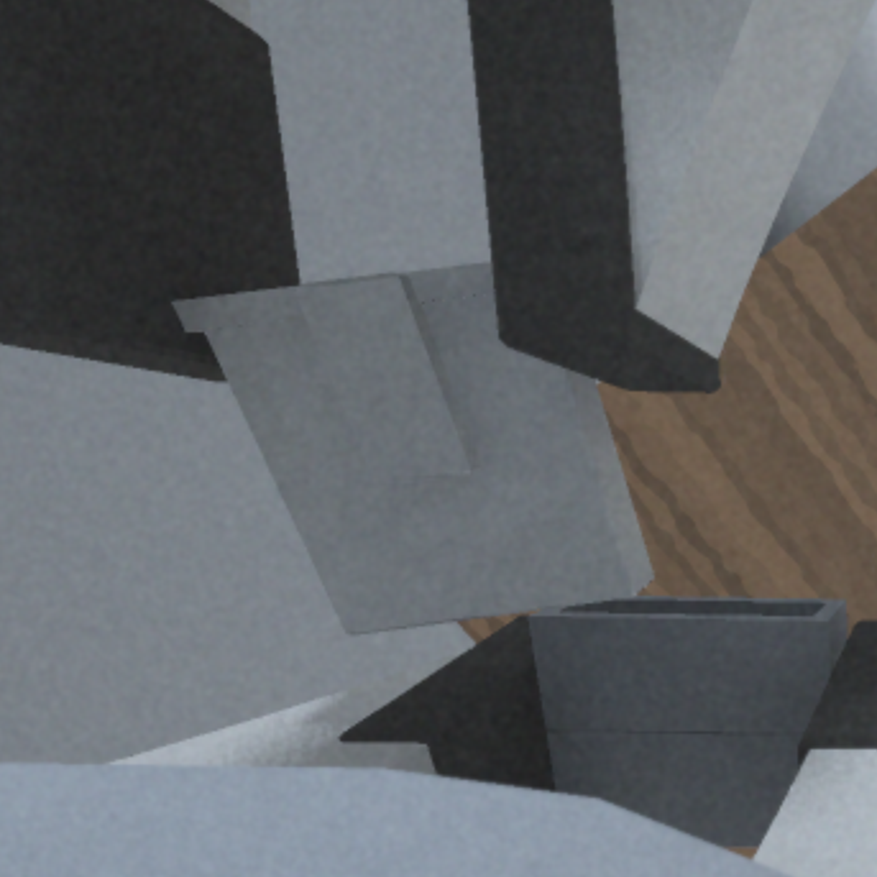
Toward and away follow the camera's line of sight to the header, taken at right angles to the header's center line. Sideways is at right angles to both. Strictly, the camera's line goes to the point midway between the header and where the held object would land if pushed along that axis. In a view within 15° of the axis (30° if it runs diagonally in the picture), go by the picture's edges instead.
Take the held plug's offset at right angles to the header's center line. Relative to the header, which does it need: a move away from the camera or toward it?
away
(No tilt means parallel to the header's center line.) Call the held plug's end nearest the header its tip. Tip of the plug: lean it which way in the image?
Left
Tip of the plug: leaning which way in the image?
Right
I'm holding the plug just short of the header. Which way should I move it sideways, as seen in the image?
Right.
